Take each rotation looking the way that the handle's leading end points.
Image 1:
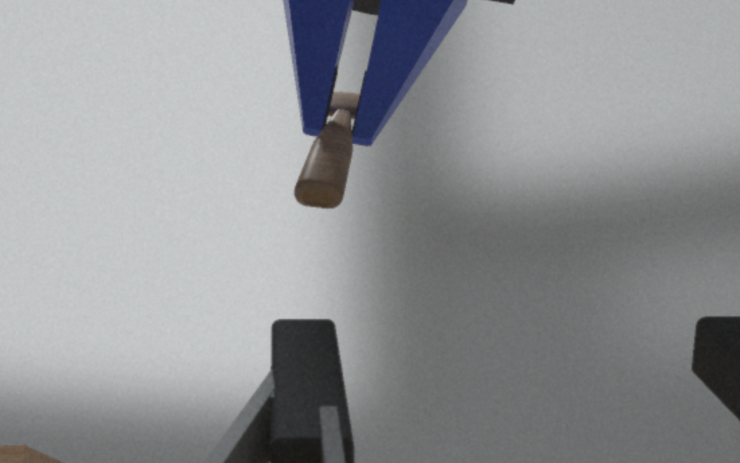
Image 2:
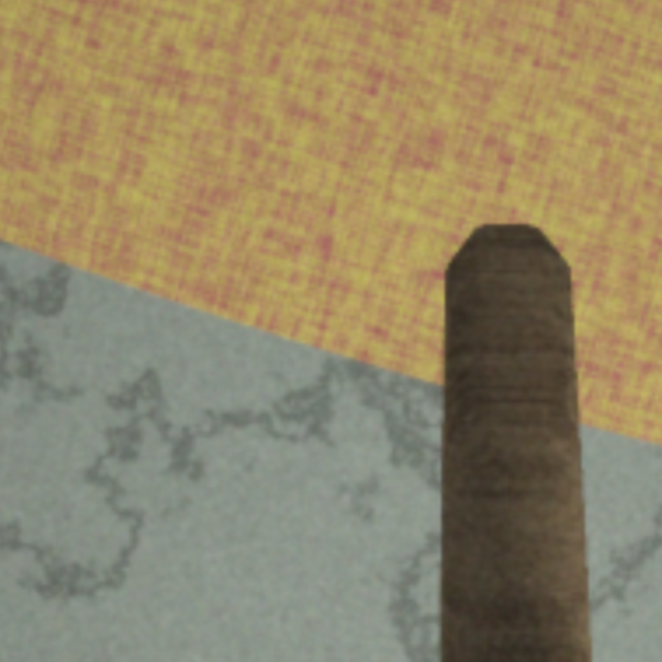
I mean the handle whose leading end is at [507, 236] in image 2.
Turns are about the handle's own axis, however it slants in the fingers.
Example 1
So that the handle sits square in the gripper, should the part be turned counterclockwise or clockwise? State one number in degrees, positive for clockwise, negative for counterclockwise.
-4
